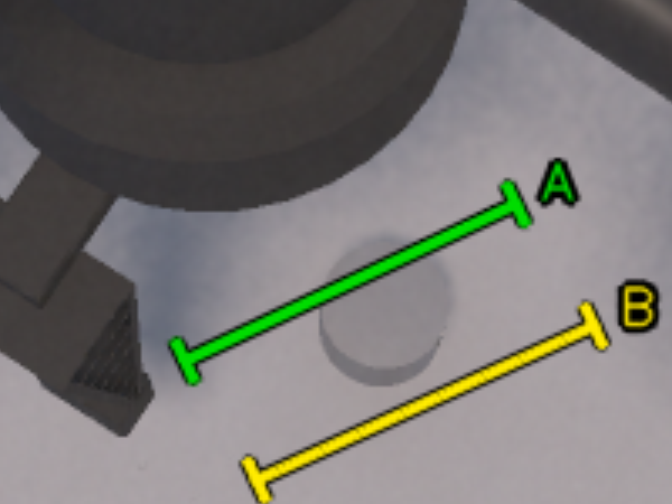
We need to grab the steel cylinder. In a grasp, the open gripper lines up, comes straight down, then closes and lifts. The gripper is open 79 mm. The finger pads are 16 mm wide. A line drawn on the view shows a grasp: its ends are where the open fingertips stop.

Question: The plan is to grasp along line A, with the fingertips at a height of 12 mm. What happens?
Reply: It's held firmly, and lifts cleanly.
